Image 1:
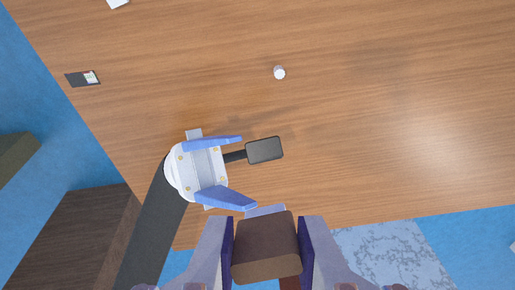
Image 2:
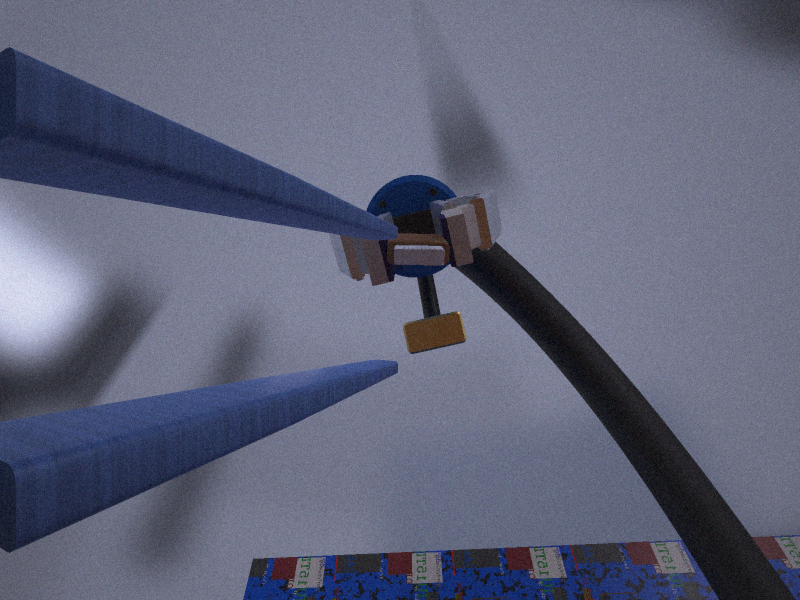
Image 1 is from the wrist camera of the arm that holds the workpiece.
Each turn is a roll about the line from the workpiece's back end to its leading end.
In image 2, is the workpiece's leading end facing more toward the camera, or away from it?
toward
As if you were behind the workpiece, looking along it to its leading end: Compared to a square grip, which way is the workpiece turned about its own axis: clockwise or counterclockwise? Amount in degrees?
counterclockwise, 15°
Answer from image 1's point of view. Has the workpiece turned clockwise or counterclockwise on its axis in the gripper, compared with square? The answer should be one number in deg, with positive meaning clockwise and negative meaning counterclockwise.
-15
